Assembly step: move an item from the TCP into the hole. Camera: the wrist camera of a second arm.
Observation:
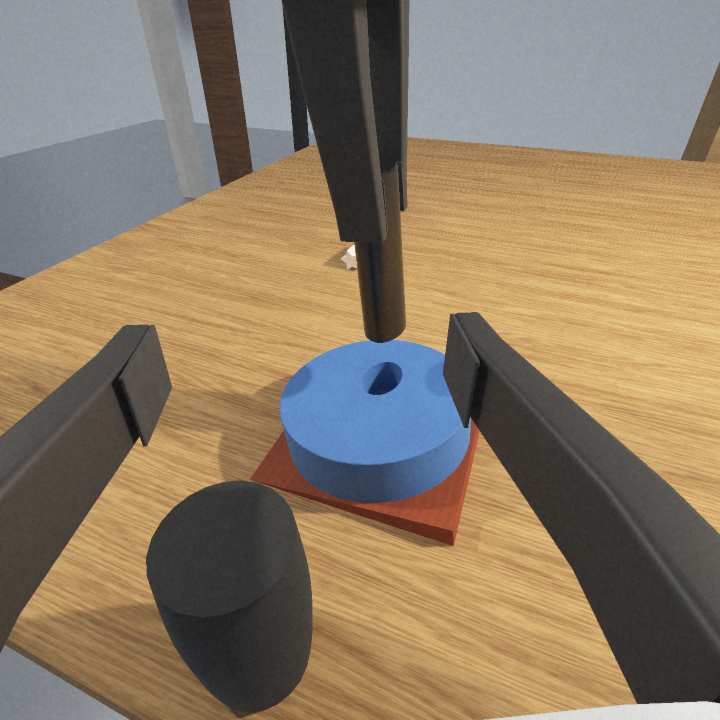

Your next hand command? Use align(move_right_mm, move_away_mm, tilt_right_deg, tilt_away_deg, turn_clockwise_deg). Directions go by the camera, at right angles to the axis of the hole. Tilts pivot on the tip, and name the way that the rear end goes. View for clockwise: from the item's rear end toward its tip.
align(-5.1, 1.6, 0, 0, 3)
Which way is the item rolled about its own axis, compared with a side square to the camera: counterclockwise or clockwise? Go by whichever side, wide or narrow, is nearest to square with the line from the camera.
Clockwise
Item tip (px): (385, 328)
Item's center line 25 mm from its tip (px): (382, 292)
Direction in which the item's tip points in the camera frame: [0.10, 0.82, 0.57]
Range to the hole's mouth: 31.4 cm
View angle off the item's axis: 59°
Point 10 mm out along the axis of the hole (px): (381, 366)
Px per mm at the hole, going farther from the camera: 0.9
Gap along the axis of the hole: 41 mm
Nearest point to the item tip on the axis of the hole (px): (377, 327)
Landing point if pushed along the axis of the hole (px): (389, 378)
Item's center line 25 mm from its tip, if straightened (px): (382, 292)
